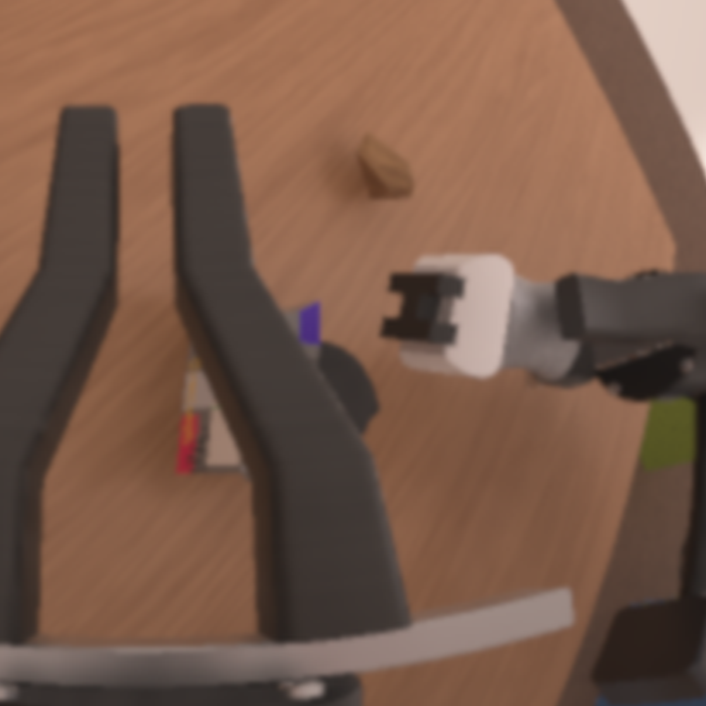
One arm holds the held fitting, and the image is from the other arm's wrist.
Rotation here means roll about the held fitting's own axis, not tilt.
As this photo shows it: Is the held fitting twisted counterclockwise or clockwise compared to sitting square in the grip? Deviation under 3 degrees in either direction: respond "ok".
clockwise
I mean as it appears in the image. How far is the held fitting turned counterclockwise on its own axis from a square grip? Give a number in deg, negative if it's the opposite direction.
-18.2
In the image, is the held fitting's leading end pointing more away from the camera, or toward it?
toward
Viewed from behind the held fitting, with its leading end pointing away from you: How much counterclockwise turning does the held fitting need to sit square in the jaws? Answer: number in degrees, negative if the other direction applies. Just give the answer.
-18.2
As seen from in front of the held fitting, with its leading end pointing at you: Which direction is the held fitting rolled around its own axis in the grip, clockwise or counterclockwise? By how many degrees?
18.2 degrees clockwise
